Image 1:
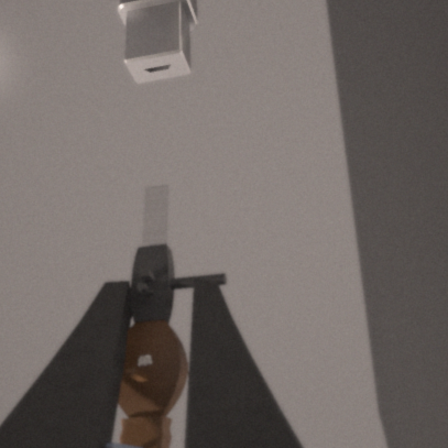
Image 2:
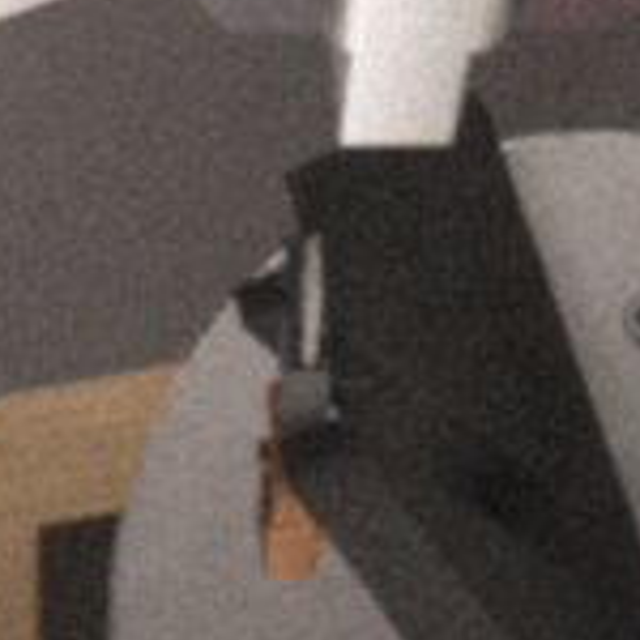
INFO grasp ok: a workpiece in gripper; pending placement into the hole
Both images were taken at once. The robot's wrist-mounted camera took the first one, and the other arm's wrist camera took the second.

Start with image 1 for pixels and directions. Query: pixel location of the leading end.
(157, 186)
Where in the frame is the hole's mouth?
(158, 68)
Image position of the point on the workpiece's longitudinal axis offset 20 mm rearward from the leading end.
(152, 307)
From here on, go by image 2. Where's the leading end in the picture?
(315, 261)
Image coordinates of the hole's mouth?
(390, 64)
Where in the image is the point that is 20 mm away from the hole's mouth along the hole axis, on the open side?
(364, 232)
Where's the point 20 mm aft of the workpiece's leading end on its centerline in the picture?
(300, 400)
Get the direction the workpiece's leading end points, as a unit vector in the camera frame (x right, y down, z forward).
[0.01, -0.54, -0.84]
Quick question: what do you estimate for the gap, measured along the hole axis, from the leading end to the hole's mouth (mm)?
21.7
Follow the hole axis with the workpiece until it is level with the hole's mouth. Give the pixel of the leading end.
(335, 82)
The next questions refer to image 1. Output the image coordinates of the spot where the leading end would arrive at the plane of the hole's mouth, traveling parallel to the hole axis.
(158, 81)
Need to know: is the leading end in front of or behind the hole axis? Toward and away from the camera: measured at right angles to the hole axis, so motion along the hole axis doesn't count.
Behind
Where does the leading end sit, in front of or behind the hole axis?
Behind
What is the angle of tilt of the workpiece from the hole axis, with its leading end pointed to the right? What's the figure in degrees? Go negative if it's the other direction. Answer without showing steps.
2
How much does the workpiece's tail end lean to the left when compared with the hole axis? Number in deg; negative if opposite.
2
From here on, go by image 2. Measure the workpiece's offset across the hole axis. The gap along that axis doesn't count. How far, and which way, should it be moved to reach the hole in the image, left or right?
2.8 mm right
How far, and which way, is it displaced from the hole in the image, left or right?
2.8 mm left
